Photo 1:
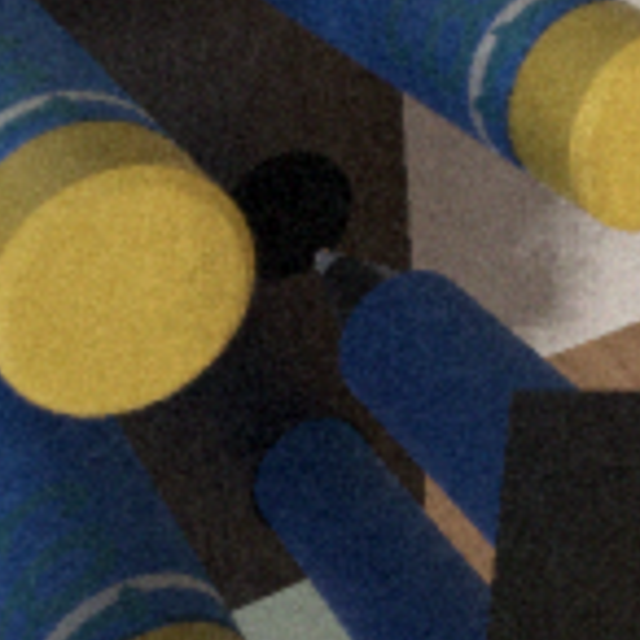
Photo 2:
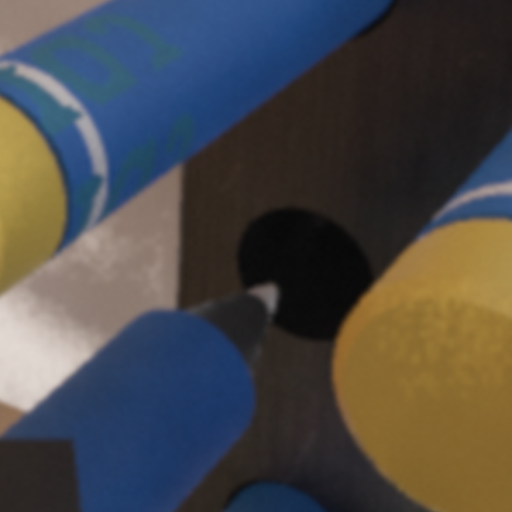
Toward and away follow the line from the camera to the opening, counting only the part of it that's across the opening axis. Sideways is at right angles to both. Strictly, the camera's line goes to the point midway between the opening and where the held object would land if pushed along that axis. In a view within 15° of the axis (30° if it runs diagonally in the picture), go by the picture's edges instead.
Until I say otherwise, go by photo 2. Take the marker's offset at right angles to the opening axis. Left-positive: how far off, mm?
1.3 mm
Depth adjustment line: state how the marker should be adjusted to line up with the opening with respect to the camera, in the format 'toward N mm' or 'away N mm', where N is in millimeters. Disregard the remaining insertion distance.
away 1.4 mm
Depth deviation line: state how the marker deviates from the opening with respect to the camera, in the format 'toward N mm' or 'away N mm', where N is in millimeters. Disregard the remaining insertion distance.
toward 1.4 mm
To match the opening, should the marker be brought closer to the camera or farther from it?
Farther
